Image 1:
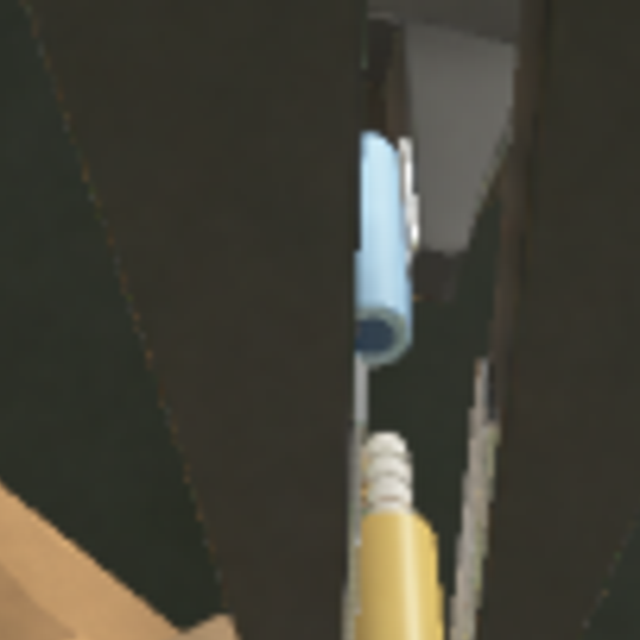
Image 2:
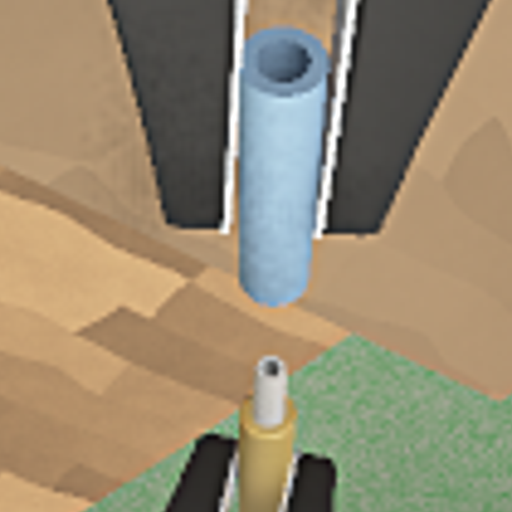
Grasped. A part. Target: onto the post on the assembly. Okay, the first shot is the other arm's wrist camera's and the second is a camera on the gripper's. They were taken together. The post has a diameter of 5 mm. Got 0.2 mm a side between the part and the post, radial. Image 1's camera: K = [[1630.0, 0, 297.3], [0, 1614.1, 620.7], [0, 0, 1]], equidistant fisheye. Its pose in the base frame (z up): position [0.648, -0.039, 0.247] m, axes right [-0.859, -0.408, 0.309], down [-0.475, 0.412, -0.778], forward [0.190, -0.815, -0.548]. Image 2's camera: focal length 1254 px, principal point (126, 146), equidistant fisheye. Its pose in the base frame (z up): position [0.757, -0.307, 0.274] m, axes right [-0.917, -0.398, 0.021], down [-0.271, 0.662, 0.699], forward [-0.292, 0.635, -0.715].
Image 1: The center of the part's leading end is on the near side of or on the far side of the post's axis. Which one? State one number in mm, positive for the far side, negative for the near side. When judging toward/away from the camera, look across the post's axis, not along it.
1.3
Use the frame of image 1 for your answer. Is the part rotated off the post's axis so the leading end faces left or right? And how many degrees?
0°
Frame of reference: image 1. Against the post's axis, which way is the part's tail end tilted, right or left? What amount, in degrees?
0°
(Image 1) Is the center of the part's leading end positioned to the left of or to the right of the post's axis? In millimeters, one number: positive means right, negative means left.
-0.7
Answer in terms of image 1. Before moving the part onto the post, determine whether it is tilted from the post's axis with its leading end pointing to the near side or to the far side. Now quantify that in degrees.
1° to the far side
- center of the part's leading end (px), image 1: (372, 336)
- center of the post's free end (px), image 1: (385, 447)
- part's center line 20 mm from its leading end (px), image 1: (368, 246)
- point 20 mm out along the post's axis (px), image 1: (378, 339)
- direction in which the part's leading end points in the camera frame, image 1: [-0.01, 0.71, -0.71]
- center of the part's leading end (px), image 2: (273, 276)
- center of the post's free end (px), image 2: (270, 368)
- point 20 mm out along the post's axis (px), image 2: (274, 296)
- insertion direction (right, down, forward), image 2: [0.07, 0.60, 0.80]
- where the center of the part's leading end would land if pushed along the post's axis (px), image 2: (269, 359)
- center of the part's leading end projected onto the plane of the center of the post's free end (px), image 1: (379, 458)
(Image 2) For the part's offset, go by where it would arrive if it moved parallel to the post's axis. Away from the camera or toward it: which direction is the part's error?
Away from the camera.
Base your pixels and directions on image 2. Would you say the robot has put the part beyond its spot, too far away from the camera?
Yes
